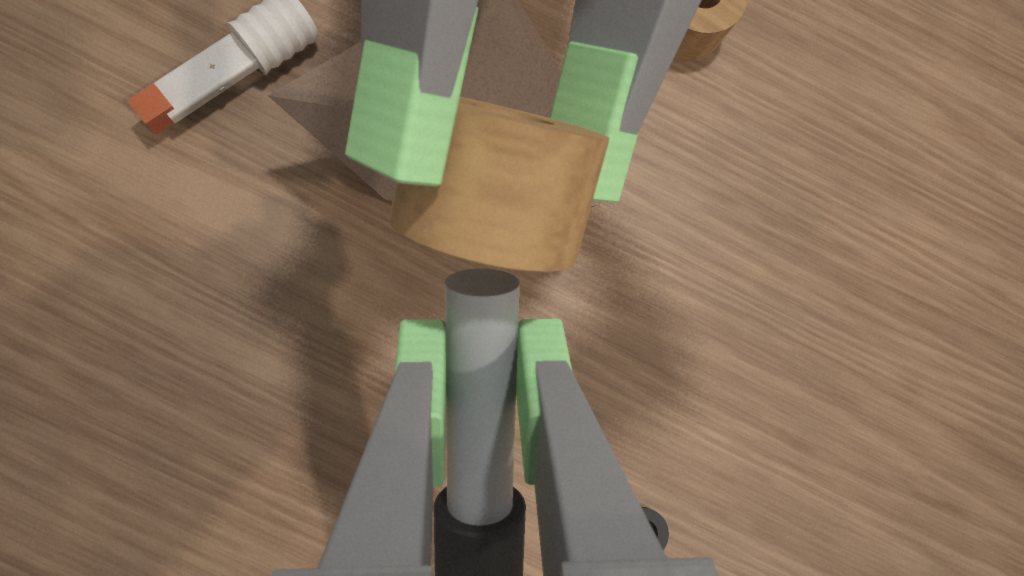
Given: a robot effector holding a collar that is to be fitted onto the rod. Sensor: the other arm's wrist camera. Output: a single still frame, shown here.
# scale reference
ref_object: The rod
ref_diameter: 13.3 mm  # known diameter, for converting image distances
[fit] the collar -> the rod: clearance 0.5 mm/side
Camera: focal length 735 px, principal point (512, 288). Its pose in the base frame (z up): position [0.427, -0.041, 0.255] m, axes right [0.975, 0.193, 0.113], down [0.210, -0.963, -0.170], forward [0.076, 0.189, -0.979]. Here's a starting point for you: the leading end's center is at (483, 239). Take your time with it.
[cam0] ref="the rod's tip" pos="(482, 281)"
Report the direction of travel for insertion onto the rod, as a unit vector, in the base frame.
[0.20, -0.82, -0.53]

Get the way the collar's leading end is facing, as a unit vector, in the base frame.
[-0.01, -0.89, -0.46]

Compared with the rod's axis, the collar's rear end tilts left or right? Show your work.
Leading end at (483, 239)
20 mm back along its center line: (510, 125)
If it were straight, that would be at (484, 123)
The difference has a component of 25.6 px right
At about 6.08 px/mm, that's 25.6 / 6.08 = 4.2 mm
Its rear end leans asin(4.2 / 20) = 12° that way, so its leading end points left
Answer: right

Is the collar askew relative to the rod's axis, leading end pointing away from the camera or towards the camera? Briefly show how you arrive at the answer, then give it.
If it were straight, the collar would be seen about 71° from end-on
It's seen about 77° from end-on
Its rear end leans 77 - 71 = 6° away from the camera, so its leading end points towards the camera
Answer: towards

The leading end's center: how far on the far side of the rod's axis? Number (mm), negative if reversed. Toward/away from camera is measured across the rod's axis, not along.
-0.1

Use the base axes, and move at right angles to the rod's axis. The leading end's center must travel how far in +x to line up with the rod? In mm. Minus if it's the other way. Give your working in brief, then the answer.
Move right ≈ -0.1 mm, along [0.98, 0.19, 0.07]
Move away from the camera ≈ 0.1 mm, along [-0.04, 0.54, -0.84]
x: -0.1 × 0.98 + 0.1 × -0.04 = -0.1 mm
Answer: -0.1

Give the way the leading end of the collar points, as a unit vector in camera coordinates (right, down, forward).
[-0.23, 0.93, 0.28]

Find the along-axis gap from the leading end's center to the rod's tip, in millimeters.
7.9 mm

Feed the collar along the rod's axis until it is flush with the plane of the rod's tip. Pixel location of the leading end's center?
(482, 281)
